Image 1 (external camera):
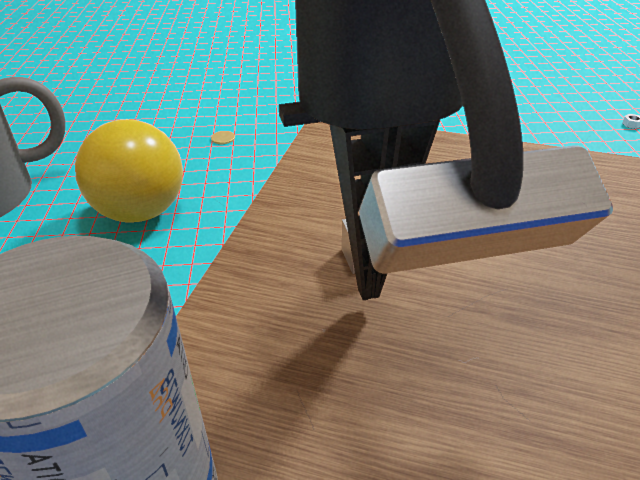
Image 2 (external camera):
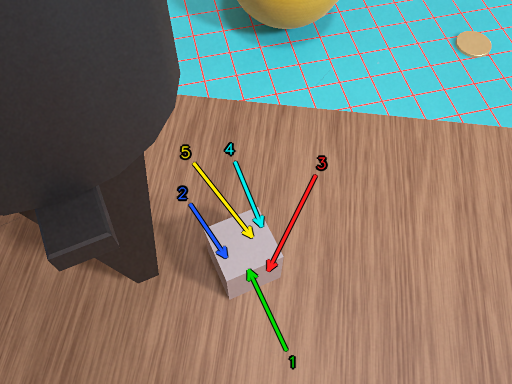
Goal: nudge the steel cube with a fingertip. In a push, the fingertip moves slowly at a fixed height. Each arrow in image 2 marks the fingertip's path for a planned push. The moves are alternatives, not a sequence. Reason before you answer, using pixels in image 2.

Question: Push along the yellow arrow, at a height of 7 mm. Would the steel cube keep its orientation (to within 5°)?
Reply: Center of mass: [243, 253]
Path: [194, 163] to [251, 236]
Looking along the push, its line passes 9 mm left of the center of mass.
Pushing on the left turns it clockwise.
Answer: No

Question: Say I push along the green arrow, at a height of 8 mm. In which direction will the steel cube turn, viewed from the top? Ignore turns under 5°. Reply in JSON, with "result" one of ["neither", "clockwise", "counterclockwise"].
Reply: Center of mass: [243, 253]
Path: [286, 349] to [249, 270]
The line of the push goes through the center of mass.
That leaves almost no lever to turn it.
Answer: {"result": "neither"}
